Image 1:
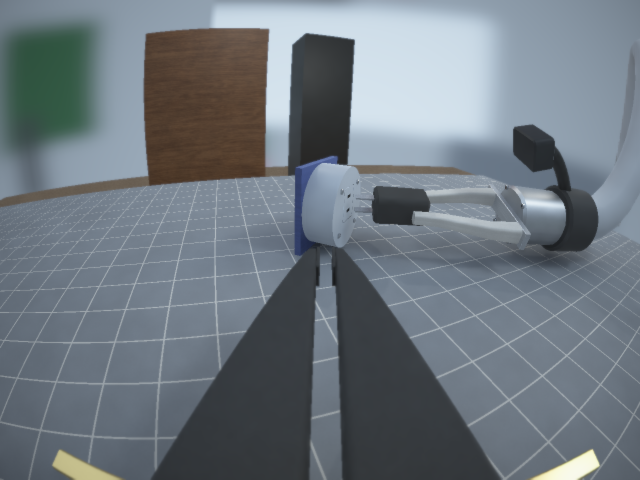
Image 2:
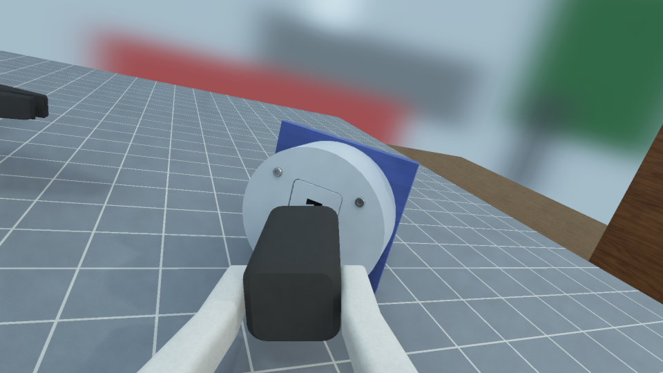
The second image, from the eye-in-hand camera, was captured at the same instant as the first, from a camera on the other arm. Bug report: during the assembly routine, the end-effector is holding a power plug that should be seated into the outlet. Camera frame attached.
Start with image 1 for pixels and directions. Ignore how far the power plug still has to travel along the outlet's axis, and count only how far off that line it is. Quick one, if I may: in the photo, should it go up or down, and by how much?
Down, 1 mm
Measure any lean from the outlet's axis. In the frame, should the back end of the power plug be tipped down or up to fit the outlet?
down
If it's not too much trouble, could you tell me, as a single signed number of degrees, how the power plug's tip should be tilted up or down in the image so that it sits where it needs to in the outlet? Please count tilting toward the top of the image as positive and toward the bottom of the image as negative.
+7°
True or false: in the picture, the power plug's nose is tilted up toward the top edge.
False
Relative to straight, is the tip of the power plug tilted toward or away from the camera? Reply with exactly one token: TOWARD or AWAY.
TOWARD
